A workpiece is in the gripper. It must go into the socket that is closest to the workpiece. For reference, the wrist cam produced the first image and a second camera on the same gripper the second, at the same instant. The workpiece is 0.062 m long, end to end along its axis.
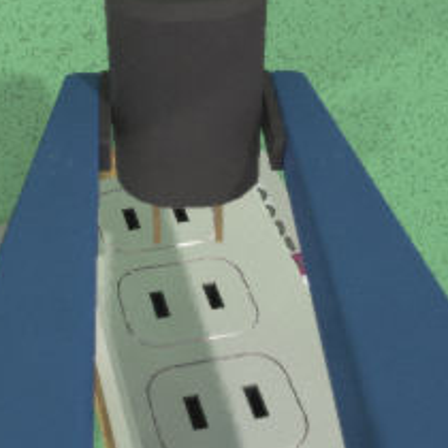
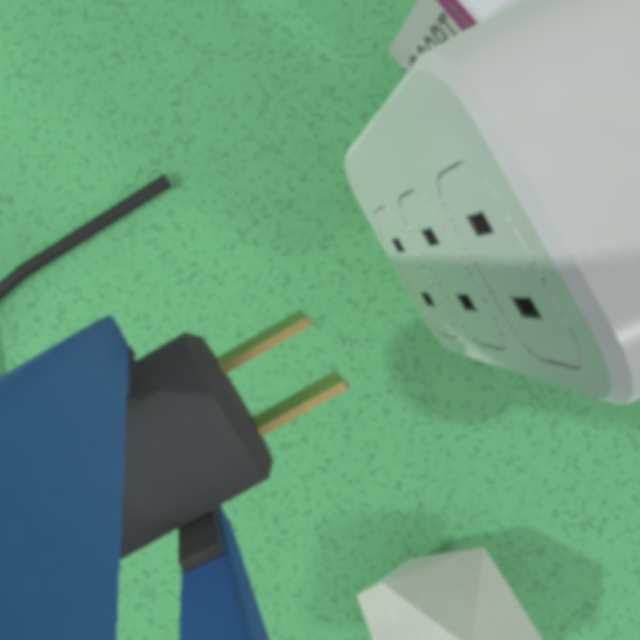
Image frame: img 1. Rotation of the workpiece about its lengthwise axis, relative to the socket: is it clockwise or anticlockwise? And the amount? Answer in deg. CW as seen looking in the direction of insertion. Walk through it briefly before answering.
Across its tip, its midline runs from [153, 234] to [221, 232]
Matched to the socket, that would run from [154, 239] to [219, 227]
So it's rolled about 12° clockwise
Final answer: 12° clockwise

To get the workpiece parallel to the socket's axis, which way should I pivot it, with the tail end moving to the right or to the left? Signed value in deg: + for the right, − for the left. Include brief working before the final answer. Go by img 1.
Tip at [187, 233]
50 mm back along its center line: [185, 32]
If it were straight, that would be at [196, 28]
The difference has a component of 11.1 px to the left
At about 5.58 px/mm, that's 11.1 / 5.58 = 2.0 mm
Its tail end leans asin(2.0 / 50) = 2° that way, so its tip points to the right
Final answer: 2

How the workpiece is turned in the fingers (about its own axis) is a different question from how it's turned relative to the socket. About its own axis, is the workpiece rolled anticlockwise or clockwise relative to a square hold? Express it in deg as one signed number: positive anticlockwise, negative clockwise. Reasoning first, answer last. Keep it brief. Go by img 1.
Across its tip, its midline runs from [153, 234] to [221, 232]
Square in the fingers, that would run from [153, 234] to [221, 232]
So it's rolled about 0°
Final answer: 0

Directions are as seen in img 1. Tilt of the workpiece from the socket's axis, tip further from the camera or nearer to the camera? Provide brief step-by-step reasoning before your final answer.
Tip at [187, 233]
50 mm back along its center line: [185, 32]
If it were straight, that would be at [196, 28]
The difference has a component of 4.0 px nearer to the camera
At about 2.82 px/mm, that's 4.0 / 2.82 = 1.4 mm
Its tail end leans asin(1.4 / 50) = 2° that way, so its tip points further from the camera
Final answer: Further

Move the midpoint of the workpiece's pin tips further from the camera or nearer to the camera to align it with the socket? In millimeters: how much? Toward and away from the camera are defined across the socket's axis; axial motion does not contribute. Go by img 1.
4.5 mm further

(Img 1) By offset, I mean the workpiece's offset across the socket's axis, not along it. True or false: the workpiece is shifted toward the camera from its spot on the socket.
True
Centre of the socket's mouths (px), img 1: [186, 300]
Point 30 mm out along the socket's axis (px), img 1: [191, 200]
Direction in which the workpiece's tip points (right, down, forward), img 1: [0.06, 0.82, 0.57]
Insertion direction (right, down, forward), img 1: [0.02, 0.84, 0.55]
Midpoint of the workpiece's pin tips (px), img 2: [324, 347]
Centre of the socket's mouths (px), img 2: [448, 269]
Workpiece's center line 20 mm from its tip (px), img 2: [223, 405]
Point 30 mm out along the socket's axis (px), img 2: [290, 350]
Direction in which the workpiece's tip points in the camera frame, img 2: [0.85, -0.51, -0.12]
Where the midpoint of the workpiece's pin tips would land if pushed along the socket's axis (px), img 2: [459, 279]
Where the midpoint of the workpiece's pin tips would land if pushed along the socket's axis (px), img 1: [183, 314]
